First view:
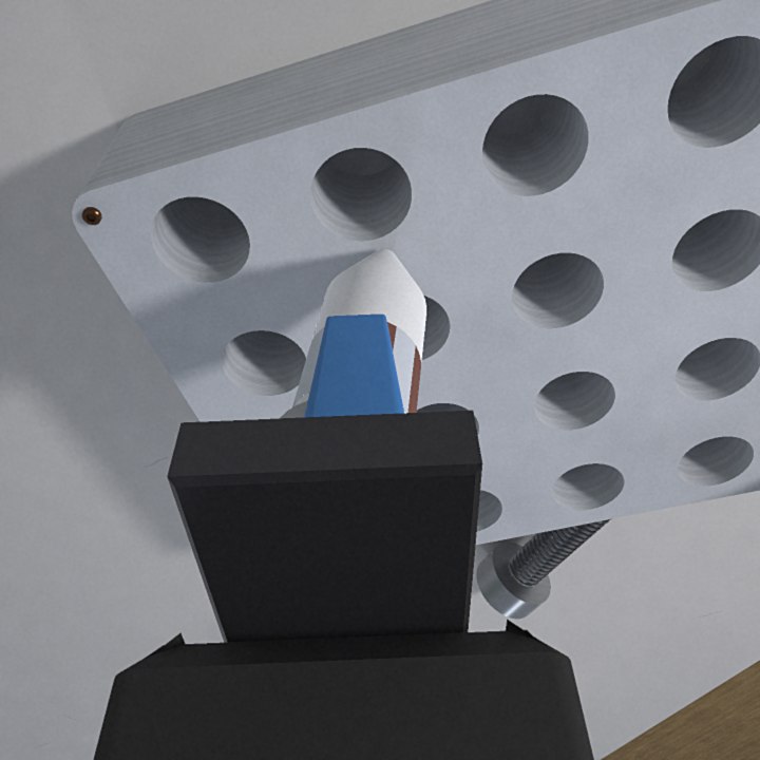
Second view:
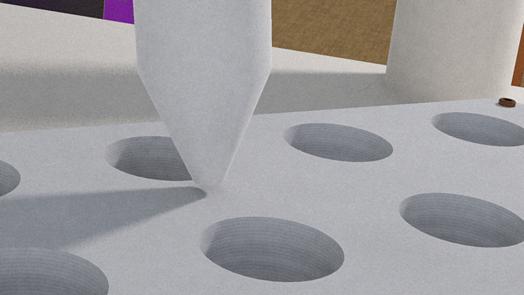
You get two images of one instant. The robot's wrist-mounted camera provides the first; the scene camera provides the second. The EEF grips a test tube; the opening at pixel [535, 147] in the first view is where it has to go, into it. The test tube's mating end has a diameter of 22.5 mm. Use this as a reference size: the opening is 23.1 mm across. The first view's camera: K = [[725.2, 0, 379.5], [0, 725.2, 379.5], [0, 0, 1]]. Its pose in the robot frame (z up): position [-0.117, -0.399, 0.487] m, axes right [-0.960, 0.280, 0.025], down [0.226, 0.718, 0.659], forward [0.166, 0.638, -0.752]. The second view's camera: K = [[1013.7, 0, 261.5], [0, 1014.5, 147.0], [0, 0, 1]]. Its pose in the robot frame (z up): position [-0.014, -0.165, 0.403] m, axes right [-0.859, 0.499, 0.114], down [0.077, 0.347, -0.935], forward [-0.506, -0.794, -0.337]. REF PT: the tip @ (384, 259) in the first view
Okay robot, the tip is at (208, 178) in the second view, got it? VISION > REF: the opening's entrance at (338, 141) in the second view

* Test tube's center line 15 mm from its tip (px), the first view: (377, 294)
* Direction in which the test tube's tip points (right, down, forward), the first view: [0.11, -0.66, 0.75]
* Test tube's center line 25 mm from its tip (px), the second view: (203, 40)
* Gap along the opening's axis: 2.0 mm
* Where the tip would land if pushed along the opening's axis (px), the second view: (207, 189)
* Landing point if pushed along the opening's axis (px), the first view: (384, 254)

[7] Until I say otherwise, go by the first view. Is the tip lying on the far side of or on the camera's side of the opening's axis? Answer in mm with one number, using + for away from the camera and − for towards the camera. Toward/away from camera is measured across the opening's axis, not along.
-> 17.0

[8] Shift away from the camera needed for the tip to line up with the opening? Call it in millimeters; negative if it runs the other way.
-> -17.0

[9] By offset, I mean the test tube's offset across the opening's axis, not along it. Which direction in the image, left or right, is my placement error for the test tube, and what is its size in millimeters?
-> Left, 38.5 mm

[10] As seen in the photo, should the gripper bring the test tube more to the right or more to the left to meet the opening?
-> It should bring it more to the right.
